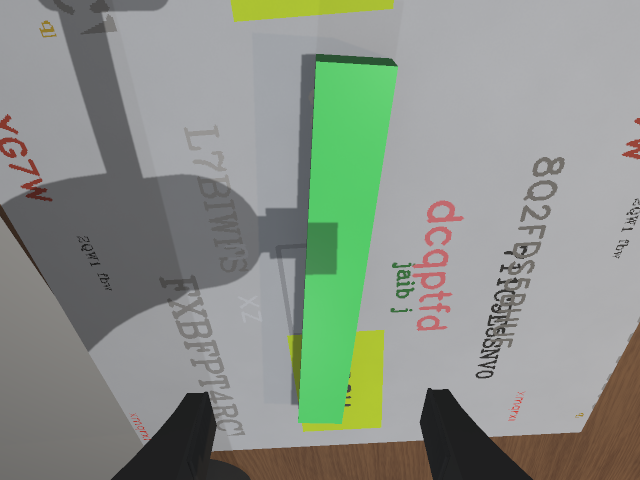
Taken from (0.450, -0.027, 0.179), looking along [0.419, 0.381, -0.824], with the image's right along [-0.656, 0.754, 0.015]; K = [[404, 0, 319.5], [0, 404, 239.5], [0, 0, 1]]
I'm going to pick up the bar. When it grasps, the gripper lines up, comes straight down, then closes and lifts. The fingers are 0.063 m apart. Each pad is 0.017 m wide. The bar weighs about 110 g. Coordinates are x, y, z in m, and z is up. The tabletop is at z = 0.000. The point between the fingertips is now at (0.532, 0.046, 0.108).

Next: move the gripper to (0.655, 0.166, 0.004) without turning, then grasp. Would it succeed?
No.
